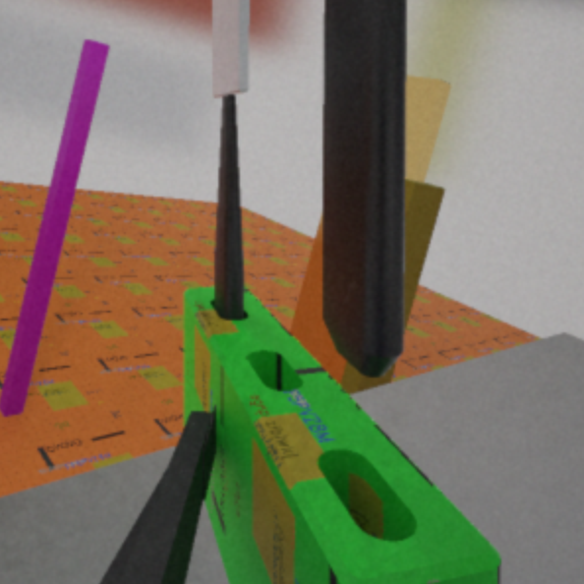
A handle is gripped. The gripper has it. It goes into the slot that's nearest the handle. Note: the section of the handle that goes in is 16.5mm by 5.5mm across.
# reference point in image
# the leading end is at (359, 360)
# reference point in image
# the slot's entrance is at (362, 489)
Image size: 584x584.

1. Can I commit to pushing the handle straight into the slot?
Yes. It's lined up and straight, so push it straight in.
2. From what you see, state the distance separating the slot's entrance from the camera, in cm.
9.0 cm
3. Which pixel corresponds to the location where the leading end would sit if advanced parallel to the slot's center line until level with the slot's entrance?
(357, 490)
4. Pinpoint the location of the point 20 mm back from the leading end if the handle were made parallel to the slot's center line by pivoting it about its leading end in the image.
(361, 214)
